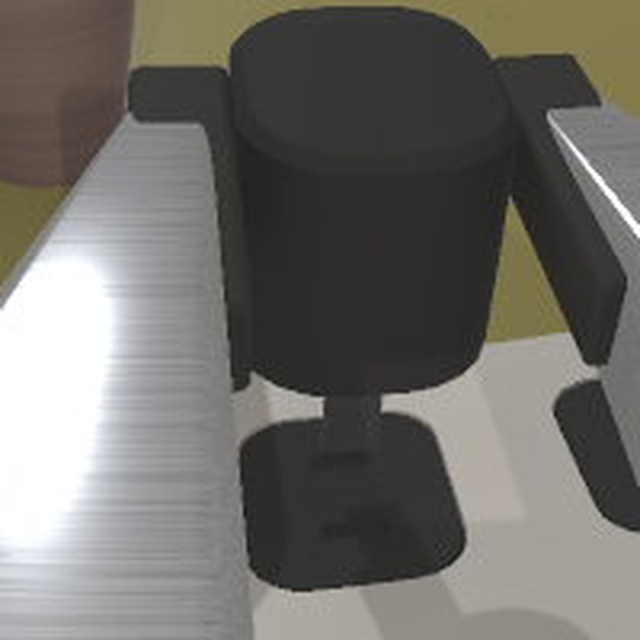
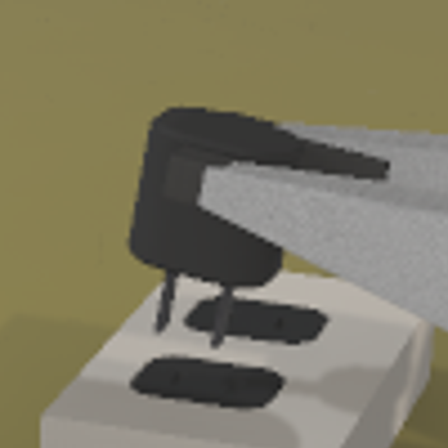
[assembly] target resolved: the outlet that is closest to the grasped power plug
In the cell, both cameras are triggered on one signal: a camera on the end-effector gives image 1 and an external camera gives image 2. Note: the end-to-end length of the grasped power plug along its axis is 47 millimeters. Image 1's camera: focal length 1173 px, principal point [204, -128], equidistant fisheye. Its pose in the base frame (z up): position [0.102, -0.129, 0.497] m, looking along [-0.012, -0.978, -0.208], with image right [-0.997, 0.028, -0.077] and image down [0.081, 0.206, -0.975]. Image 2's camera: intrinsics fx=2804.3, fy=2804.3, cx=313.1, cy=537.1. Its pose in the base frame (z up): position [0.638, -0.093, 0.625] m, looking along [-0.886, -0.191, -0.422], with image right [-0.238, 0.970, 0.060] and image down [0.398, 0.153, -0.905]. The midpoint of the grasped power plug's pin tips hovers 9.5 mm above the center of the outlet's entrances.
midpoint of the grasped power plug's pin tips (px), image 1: [341, 410]
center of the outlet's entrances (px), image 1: [346, 493]
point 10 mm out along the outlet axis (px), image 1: [345, 431]
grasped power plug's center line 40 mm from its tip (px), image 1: [365, 131]
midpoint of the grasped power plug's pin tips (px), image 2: [188, 337]
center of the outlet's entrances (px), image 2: [208, 381]
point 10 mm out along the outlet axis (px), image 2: [210, 338]
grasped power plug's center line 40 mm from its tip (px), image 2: [223, 161]
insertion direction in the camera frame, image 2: [-0.06, 0.90, 0.42]
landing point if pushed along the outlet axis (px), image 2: [187, 378]
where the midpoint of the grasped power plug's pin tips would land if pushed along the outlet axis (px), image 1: [342, 467]
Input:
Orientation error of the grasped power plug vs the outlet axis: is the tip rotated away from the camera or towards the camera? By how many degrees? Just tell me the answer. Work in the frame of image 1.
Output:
away, 7°
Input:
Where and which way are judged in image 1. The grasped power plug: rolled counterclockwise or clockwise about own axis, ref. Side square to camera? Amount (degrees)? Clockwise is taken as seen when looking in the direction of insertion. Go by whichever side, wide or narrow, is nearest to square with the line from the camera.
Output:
counterclockwise, 11°
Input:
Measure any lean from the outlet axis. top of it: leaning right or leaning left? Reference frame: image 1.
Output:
right
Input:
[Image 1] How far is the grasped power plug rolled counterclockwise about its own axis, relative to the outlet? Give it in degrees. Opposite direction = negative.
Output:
0
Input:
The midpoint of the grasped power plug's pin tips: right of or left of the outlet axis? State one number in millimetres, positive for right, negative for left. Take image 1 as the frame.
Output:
-0.4
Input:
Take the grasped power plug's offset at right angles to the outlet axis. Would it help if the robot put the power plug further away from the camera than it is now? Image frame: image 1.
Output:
No
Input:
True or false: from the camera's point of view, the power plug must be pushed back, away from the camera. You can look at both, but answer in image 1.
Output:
False
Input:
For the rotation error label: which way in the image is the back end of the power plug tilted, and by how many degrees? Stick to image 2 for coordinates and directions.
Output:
Right, 8°
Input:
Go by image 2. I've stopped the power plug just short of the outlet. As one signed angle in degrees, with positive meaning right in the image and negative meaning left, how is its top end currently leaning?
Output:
8°
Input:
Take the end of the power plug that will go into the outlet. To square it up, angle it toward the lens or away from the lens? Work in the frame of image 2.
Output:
Away from the lens
